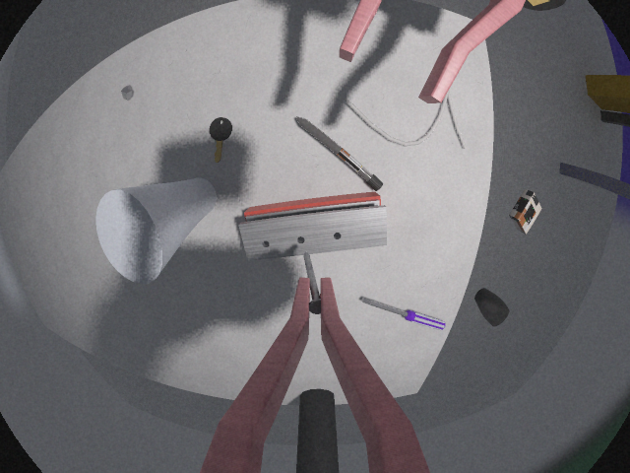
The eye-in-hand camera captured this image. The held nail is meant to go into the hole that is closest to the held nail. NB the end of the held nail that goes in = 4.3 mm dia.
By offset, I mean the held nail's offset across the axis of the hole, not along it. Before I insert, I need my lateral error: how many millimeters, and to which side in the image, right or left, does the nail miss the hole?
4.6 mm, right

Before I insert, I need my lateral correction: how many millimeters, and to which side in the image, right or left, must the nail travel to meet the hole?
4.6 mm, left

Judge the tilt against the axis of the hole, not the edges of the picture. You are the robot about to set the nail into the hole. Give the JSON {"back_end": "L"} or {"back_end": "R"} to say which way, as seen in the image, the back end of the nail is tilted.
{"back_end": "R"}

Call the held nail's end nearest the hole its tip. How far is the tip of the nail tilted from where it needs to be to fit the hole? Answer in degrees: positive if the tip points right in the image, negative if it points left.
-7.8°
